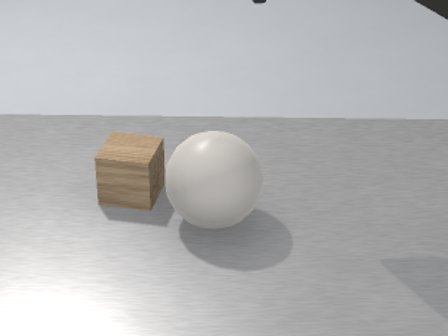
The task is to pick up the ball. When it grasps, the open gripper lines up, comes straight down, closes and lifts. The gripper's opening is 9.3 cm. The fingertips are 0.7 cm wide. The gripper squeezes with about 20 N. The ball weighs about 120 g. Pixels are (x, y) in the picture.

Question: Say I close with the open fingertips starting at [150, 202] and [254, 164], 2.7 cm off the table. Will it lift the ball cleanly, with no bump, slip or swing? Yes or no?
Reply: Yes
